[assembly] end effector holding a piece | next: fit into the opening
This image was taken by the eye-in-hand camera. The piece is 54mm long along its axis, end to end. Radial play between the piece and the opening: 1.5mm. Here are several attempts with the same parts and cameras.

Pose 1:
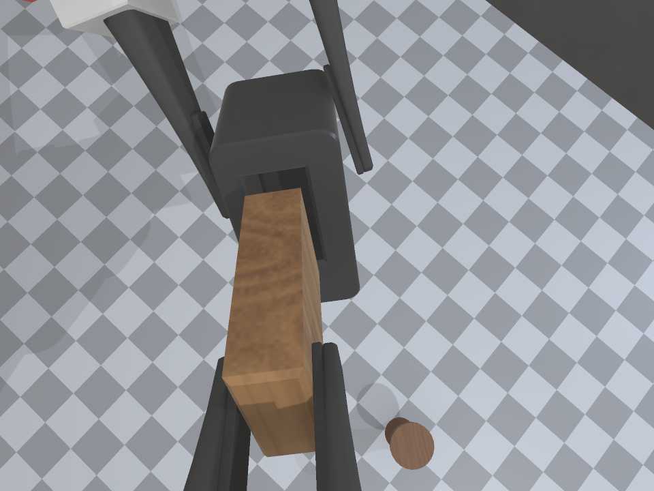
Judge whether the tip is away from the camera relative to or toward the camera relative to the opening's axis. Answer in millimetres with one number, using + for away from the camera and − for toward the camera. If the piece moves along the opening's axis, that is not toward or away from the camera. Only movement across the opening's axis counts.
0.0
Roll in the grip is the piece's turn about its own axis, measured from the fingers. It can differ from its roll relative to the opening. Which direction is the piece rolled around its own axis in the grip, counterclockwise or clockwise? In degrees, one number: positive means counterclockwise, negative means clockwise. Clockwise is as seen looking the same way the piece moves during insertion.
0
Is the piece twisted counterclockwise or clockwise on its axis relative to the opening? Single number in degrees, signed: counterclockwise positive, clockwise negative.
0
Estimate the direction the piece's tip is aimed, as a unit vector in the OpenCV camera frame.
[-0.05, -0.67, 0.74]

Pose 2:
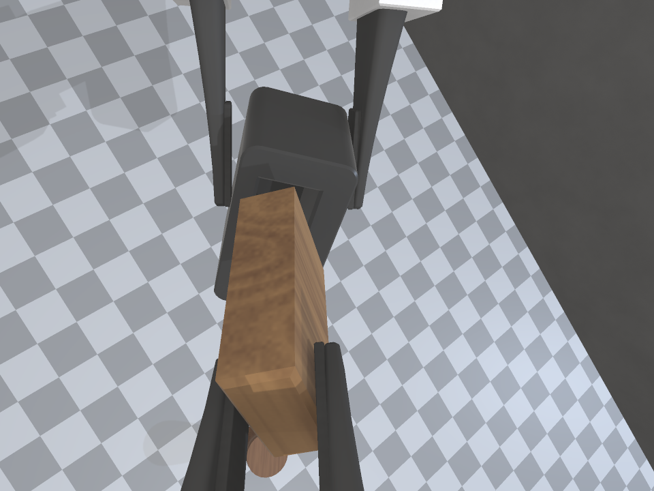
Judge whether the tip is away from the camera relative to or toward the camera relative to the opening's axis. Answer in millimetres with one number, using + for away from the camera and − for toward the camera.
-8.6
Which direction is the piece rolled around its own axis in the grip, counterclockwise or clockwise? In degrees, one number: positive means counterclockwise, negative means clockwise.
5
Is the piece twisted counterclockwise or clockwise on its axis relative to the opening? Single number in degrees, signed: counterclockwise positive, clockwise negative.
30
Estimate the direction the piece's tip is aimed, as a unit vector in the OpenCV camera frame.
[-0.05, -0.67, 0.74]

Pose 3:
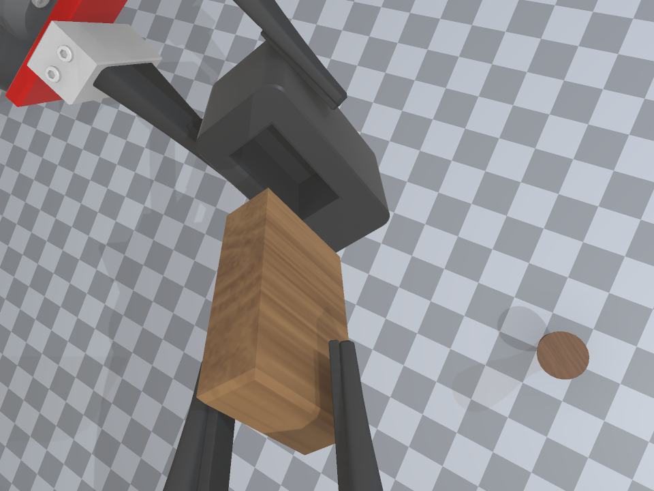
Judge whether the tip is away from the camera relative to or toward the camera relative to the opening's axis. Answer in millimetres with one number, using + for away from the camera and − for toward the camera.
0.3
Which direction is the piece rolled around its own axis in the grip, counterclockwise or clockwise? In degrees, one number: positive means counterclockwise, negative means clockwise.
29
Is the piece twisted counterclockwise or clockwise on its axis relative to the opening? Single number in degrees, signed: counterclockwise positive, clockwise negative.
0
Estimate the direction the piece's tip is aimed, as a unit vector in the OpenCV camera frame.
[-0.05, -0.67, 0.74]

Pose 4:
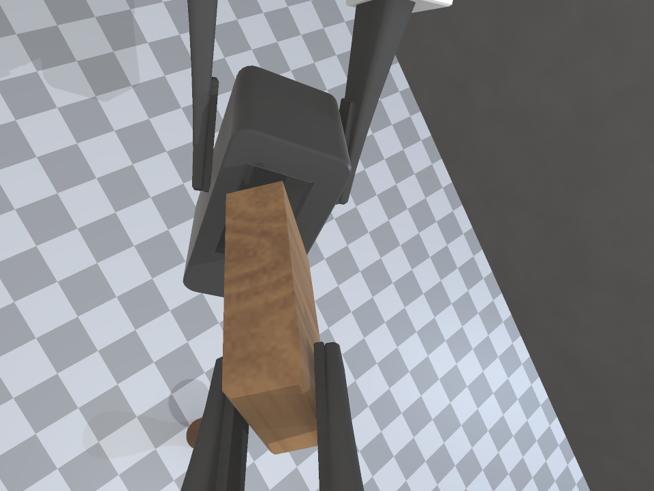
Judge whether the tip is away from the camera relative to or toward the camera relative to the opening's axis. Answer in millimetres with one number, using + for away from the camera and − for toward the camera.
-4.0
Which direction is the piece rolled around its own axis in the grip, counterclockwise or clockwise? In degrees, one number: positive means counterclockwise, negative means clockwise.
3
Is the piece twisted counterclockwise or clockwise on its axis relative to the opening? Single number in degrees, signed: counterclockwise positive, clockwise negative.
34
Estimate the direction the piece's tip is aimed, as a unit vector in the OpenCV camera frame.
[-0.13, -0.72, 0.68]
